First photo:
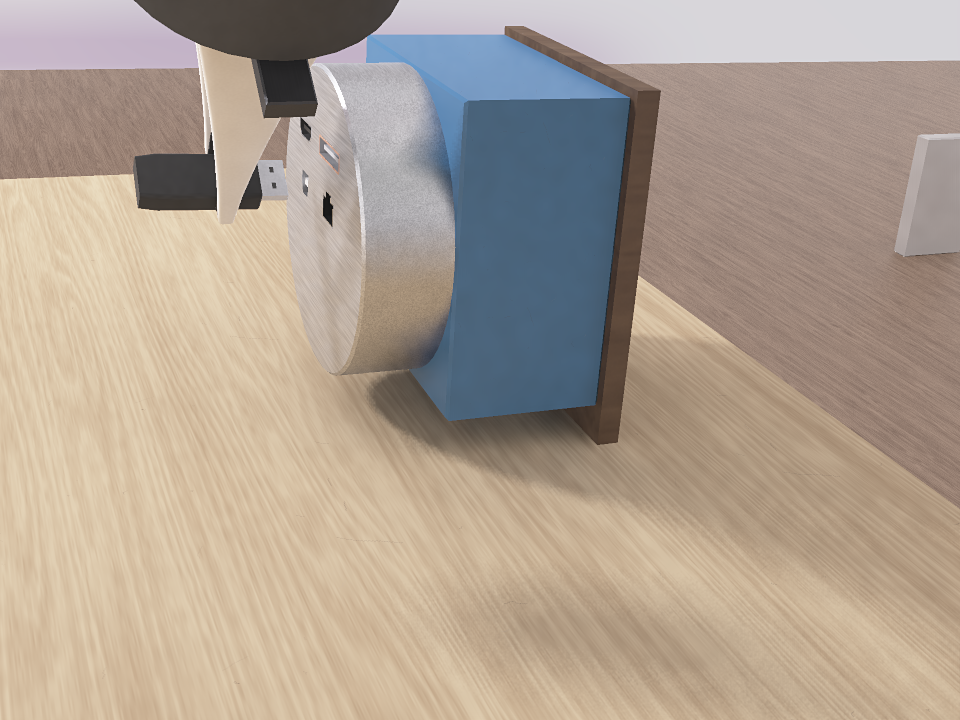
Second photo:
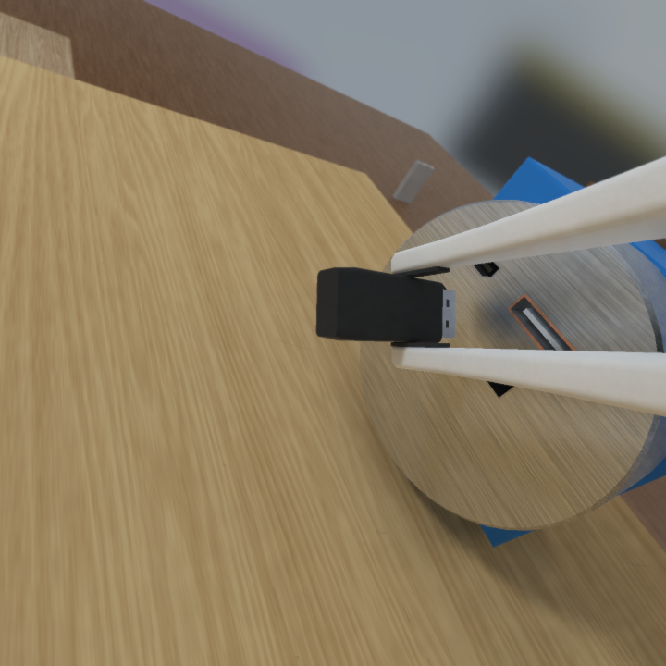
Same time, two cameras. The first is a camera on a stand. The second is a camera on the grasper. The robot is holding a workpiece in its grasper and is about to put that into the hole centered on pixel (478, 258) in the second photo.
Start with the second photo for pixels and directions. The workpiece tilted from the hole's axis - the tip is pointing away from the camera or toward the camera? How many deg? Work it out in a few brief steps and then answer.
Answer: If it were straight, the workpiece would be seen about 36° from end-on
It's seen about 35° from end-on
Its tail end leans 36 - 35 = 1° toward the camera, so its tip points away from the camera
Final answer: away, 1°

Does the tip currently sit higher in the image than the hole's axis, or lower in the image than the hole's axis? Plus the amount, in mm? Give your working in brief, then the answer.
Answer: Tip at [449, 314], hole at [478, 258]
Gap along the axis ≈ 9.7 mm
Pushed straight in, it lands at [468, 315]
Its miss has a component of 58.2 px down in the image
Scale that way ≈ 3.22 px/mm
Offset = 58.2 / 3.22 = 18.1 mm
Final answer: lower, 18.1 mm

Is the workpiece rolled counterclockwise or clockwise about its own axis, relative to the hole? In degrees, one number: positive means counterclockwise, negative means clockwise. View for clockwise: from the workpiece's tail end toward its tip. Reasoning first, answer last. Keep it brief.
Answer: Across its tip, its midline runs from [449, 337] to [449, 291]
Matched to the hole, that would run from [462, 332] to [437, 298]
So it's rolled about 40° clockwise
Final answer: -40

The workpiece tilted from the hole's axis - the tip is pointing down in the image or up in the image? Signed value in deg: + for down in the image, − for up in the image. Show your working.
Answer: Tip at [449, 314]
30 mm back along its center line: [379, 308]
If it were straight, that would be at [377, 310]
The difference has a component of 3.0 px up in the image
At about 3.86 px/mm, that's 3.0 / 3.86 = 0.8 mm
Its tail end leans asin(0.8 / 30) = 2° that way, so its tip points down in the image
Final answer: 2
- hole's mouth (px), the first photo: [305, 129]
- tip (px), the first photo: [284, 181]
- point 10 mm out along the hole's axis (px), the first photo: [276, 130]
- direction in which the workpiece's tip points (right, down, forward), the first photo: [0.93, -0.06, 0.36]
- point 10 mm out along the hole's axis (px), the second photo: [459, 254]
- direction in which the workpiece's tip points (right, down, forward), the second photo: [0.79, 0.03, 0.61]
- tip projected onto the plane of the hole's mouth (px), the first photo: [313, 180]

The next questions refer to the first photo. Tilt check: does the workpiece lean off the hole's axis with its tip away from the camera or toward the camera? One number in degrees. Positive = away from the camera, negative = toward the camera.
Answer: 1
